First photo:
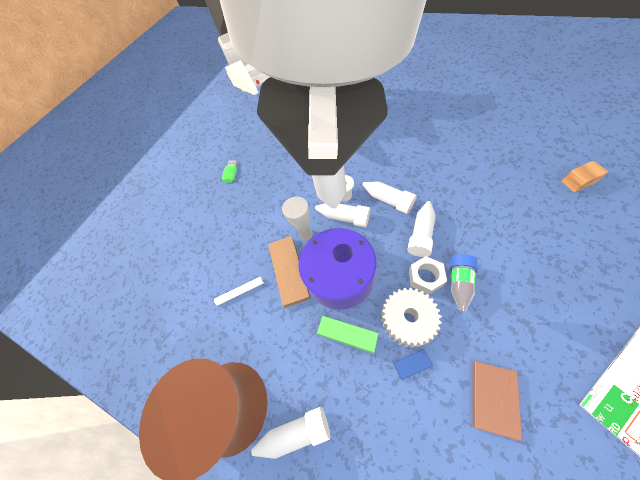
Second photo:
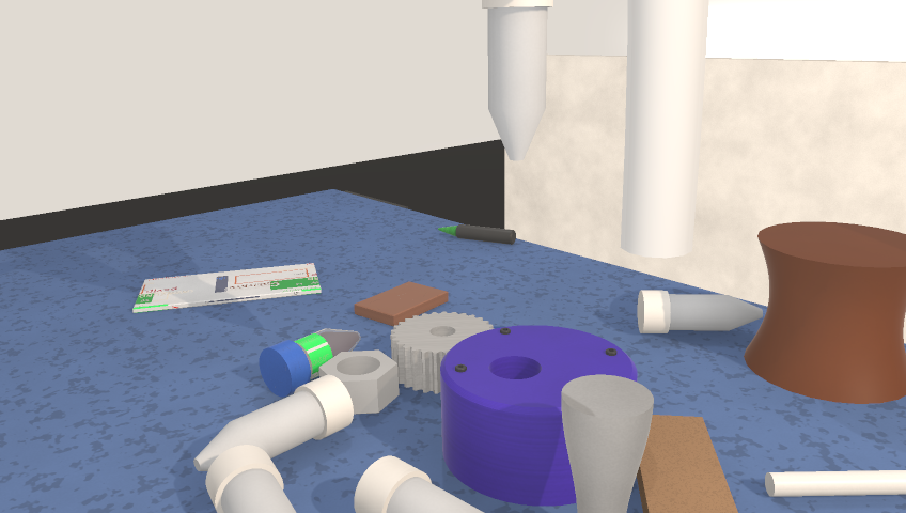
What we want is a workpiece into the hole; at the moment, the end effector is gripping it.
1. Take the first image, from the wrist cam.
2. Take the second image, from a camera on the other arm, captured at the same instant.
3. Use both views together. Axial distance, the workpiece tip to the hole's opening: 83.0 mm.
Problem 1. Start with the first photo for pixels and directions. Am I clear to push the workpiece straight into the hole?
Yes. It's lined up and straight, so guide it straight in.
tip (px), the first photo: (334, 205)
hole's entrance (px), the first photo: (342, 252)
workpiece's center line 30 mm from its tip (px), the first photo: (329, 178)
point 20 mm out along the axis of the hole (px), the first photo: (341, 244)
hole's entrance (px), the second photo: (515, 367)
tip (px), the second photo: (516, 159)
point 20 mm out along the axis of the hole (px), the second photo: (515, 320)
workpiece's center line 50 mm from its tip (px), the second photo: (517, 14)
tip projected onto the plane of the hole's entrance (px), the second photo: (515, 367)
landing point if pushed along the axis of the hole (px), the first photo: (342, 252)
